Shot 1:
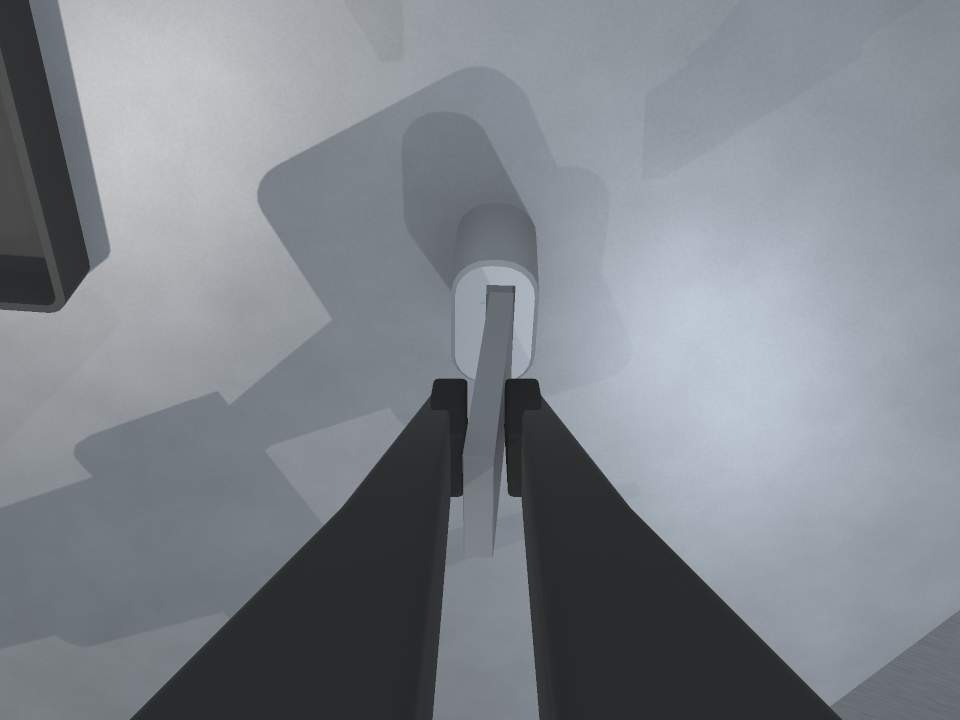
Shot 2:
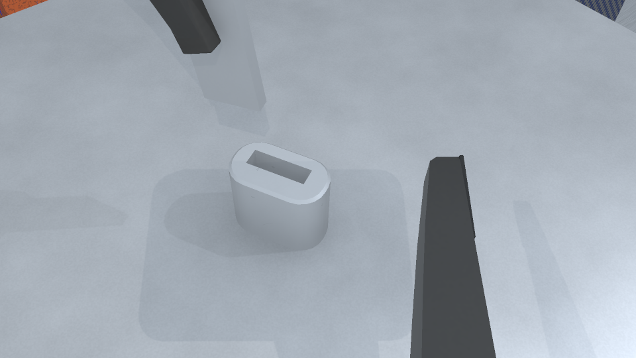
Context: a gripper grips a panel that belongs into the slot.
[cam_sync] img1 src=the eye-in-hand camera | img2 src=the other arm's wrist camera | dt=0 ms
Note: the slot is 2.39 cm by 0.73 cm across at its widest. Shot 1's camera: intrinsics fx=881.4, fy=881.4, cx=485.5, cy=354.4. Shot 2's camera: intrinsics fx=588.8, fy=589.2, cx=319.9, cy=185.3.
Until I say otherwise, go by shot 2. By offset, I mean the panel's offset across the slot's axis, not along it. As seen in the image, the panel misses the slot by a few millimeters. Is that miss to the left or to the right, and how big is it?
To the left, 13 mm
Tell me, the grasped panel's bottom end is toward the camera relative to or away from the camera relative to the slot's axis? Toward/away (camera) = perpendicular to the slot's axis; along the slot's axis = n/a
away
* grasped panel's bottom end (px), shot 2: [235, 100]
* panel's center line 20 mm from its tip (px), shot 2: [222, 54]
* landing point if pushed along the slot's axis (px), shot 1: [501, 272]
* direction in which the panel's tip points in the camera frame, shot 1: [0.08, -0.51, 0.85]
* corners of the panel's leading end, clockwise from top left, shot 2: [211, 88], [266, 101], [260, 112], [204, 98]
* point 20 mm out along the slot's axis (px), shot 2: [277, 129]
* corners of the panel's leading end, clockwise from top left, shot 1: [490, 291], [513, 292], [511, 377], [489, 376]
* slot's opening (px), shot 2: [278, 166]
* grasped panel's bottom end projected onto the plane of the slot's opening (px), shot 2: [241, 152]
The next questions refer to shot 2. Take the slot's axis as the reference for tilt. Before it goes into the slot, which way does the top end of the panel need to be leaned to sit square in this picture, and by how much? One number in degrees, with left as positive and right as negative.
-6.6°
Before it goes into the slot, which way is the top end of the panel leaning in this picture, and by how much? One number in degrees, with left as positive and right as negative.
6.6°
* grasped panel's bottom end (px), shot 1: [501, 335]
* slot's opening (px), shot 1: [499, 324]
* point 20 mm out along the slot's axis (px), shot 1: [498, 371]
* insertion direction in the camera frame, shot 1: [0.02, -0.60, 0.80]
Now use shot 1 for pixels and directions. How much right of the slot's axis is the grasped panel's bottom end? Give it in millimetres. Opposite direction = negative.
0
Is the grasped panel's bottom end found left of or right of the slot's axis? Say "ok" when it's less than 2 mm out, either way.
ok
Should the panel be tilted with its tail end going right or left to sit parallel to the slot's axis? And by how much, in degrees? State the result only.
3.4 deg right
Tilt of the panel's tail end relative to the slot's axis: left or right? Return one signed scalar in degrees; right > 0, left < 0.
-3.4
